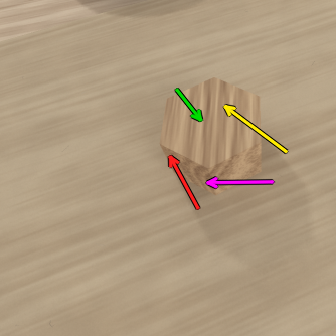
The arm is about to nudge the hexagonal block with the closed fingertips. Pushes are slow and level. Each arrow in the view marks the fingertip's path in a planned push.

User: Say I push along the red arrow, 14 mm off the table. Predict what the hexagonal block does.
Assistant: It slides, and turns clockwise by about 20° (seen from above).
